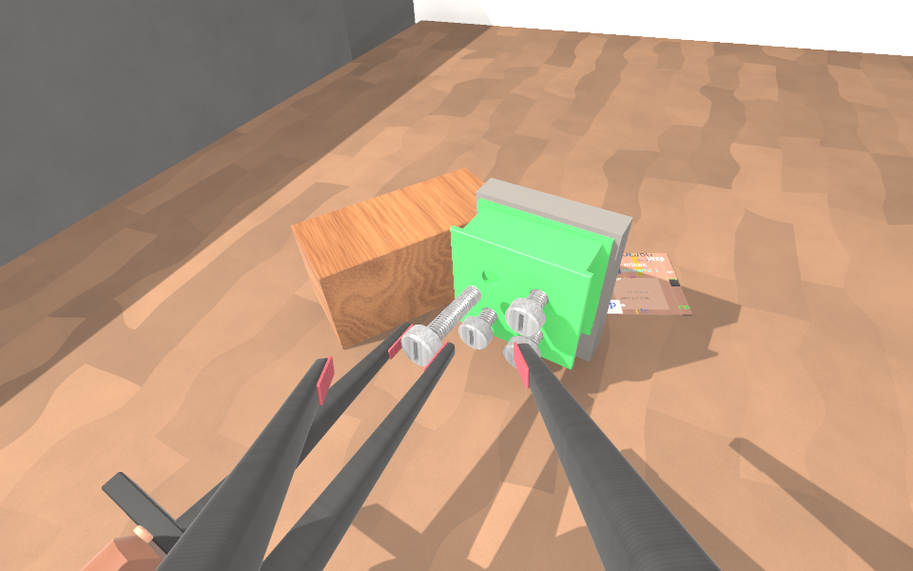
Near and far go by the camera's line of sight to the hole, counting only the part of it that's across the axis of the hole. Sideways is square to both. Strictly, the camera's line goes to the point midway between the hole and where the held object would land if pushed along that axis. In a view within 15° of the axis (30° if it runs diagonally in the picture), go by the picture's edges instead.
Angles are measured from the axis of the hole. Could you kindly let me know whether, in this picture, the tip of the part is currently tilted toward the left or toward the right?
The tip is tilted toward the right.
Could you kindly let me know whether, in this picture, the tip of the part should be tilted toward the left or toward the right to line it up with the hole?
The tip should be tilted toward the left.
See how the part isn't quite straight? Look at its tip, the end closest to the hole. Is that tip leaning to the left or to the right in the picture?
Right
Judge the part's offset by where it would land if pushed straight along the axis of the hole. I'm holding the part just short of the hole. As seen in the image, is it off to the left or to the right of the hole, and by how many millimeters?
To the left, 1.2 mm
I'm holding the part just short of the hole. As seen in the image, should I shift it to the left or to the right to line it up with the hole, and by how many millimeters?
To the right, 1.2 mm
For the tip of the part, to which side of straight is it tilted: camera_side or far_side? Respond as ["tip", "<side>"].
["tip", "far_side"]
